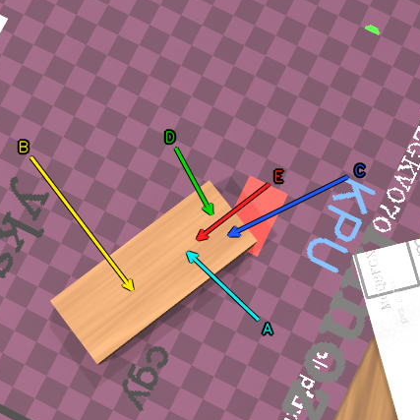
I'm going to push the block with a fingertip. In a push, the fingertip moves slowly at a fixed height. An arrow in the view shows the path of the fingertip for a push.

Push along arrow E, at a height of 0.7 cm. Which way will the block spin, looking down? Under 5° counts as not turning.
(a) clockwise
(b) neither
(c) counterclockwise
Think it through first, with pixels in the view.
The push goes from (268, 184) to (198, 238).
In the view, it goes mostly left.
The center of mass is at (154, 272).
The push's line passes through the center of mass.
Pushing left, through the center of mass, slides it with almost no turn.
Answer: b
